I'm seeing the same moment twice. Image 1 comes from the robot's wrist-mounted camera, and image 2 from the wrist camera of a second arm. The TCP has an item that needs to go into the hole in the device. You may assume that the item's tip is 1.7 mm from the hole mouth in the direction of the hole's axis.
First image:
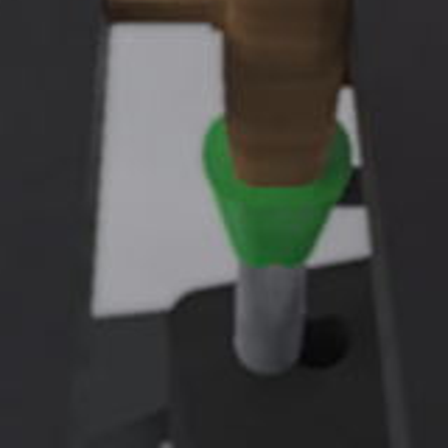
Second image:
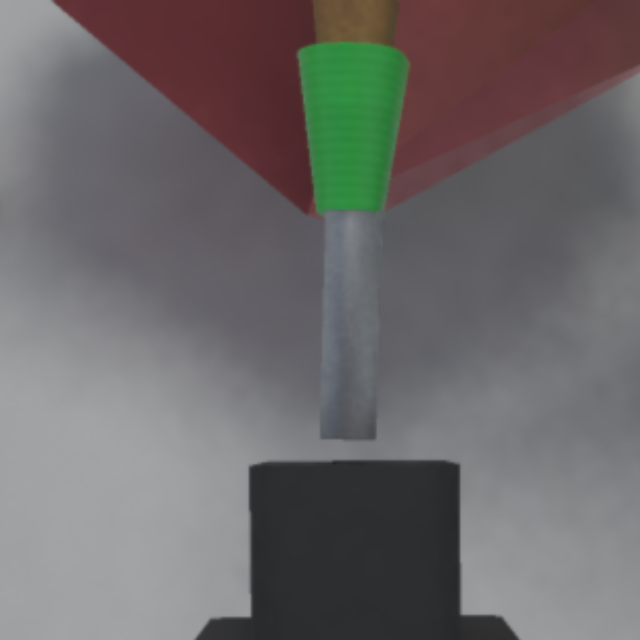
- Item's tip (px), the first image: [268, 344]
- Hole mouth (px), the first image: [316, 337]
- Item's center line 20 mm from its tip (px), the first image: [275, 197]
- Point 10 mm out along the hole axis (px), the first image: [322, 263]
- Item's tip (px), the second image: [343, 439]
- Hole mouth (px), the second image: [334, 463]
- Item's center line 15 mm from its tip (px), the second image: [350, 214]
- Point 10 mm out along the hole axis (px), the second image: [333, 319]
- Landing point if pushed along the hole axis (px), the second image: [343, 464]
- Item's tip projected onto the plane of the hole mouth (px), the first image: [267, 356]
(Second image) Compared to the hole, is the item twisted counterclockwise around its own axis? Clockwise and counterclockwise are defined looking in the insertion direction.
No
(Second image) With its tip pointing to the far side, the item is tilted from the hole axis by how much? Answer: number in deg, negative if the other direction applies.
1
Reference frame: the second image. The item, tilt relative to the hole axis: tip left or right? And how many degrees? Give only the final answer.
2° left
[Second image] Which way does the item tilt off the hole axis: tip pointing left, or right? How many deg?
2° left
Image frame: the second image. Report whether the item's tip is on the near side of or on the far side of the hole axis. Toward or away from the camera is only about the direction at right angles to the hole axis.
Near side
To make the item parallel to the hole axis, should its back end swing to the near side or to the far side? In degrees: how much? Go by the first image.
2° to the far side
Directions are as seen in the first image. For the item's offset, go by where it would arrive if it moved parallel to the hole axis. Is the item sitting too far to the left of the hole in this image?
Yes
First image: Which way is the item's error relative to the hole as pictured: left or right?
Left
